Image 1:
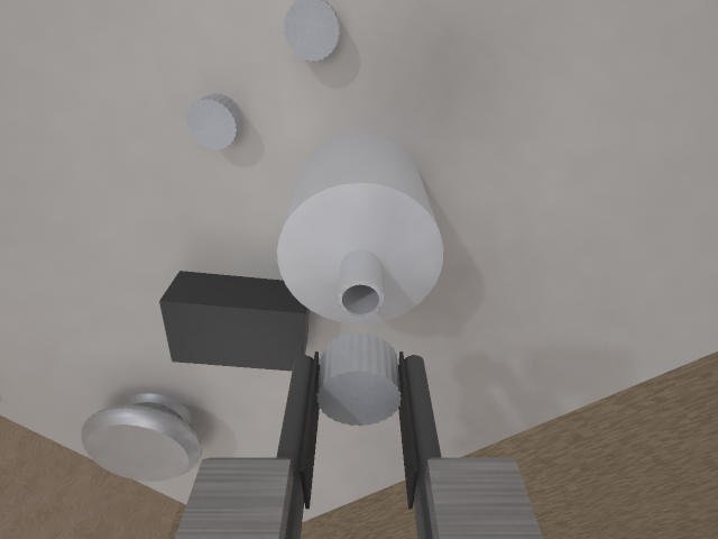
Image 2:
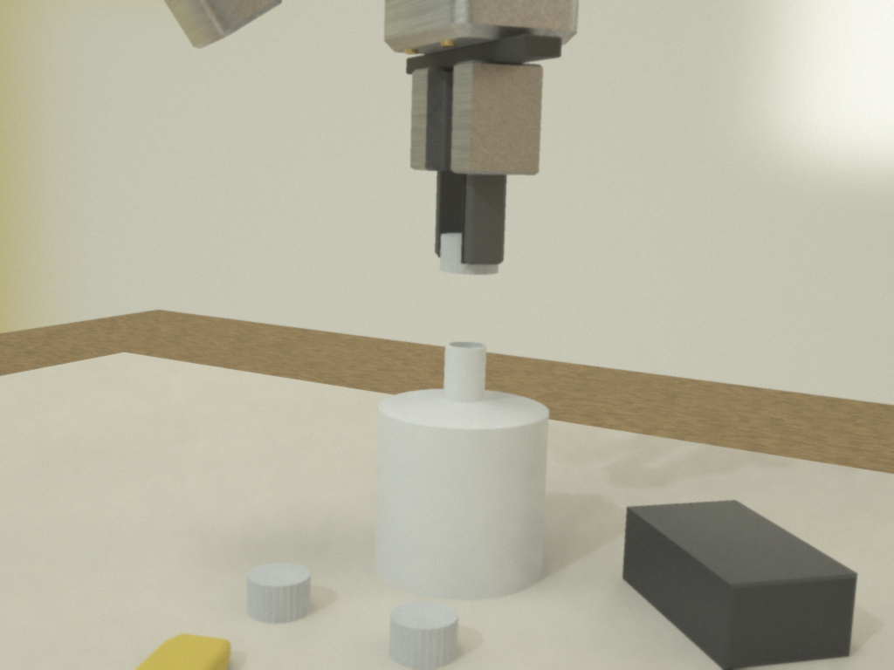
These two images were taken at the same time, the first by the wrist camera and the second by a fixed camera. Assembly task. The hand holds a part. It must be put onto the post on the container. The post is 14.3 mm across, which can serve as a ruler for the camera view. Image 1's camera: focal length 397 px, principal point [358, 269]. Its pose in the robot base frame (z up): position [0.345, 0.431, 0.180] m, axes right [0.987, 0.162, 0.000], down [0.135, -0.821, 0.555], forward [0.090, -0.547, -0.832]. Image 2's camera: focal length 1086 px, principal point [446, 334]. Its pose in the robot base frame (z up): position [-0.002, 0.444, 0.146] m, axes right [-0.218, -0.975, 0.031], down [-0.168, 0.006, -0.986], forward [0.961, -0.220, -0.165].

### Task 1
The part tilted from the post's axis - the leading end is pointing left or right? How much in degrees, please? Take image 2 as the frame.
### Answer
0°
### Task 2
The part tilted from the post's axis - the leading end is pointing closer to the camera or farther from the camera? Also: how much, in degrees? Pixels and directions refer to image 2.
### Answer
0°
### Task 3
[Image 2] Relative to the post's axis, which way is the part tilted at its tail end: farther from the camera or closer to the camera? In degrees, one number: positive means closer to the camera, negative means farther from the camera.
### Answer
0
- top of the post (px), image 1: [360, 299]
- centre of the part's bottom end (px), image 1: [359, 361]
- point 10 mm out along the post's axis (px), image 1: [360, 321]
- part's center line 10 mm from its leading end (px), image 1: [359, 392]
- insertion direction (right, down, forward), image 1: [0.00, -0.55, 0.83]
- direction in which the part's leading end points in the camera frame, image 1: [0.00, -0.56, 0.83]
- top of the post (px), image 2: [465, 344]
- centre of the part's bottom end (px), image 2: [469, 271]
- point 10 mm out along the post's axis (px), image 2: [466, 316]
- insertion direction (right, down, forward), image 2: [-0.03, 0.99, 0.17]
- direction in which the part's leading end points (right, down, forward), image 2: [-0.04, 0.99, 0.16]
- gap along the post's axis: 25.6 mm
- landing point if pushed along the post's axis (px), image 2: [466, 345]
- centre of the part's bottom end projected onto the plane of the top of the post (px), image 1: [359, 300]
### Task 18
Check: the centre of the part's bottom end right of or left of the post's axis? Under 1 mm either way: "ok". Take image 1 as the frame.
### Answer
ok
